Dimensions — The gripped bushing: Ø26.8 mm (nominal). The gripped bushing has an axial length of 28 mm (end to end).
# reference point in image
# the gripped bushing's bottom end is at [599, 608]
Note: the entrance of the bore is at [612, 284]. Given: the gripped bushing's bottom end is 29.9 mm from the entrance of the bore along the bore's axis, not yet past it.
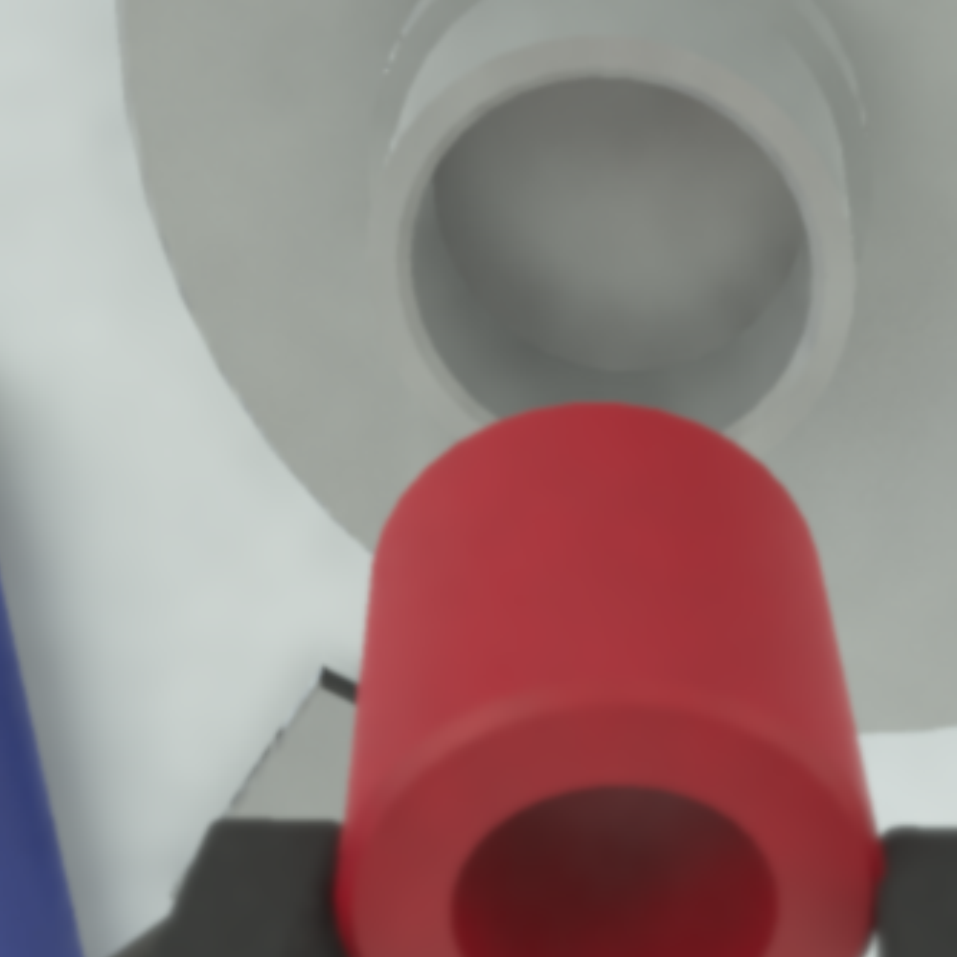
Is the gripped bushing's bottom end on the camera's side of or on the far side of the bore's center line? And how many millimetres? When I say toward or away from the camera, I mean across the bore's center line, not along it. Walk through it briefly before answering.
Leading end at [599, 608], bore at [612, 284]
Gap along the axis ≈ 29.9 mm
Pushed straight in, it lands at [620, 376]
Its miss has a component of 90.9 px away from the camera
Scale that way ≈ 13.39 px/mm
Offset = 90.9 / 13.39 = 6.8 mm
Answer: Far side, 6.8 mm
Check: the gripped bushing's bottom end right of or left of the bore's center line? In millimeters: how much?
Right, 1.2 mm
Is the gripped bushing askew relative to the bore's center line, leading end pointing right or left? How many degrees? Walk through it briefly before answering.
Leading end at [599, 608]
20 mm back along its center line: [610, 816]
If it were straight, that would be at [580, 818]
The difference has a component of 30.0 px right
At about 19.43 px/mm, that's 30.0 / 19.43 = 1.5 mm
Its tail end leans asin(1.5 / 20) = 4° that way, so its leading end points left
Answer: Left, 4 degrees
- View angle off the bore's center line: 24 degrees
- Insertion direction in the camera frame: [-0.03, -0.64, 0.77]
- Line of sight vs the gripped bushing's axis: 32 degrees
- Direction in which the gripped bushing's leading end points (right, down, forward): [-0.11, -0.63, 0.77]
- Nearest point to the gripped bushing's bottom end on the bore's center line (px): [588, 506]
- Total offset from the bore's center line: 6.9 mm
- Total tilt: 5 degrees
